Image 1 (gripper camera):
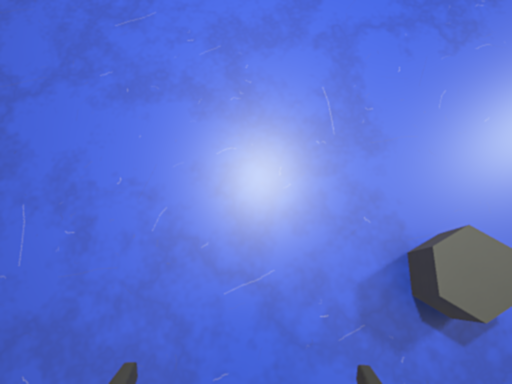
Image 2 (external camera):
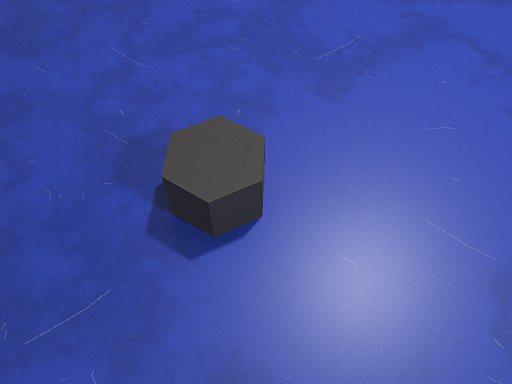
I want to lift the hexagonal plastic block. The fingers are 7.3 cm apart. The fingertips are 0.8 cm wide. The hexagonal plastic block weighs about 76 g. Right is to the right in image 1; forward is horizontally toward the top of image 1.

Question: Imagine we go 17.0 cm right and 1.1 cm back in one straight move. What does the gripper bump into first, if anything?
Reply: Nothing
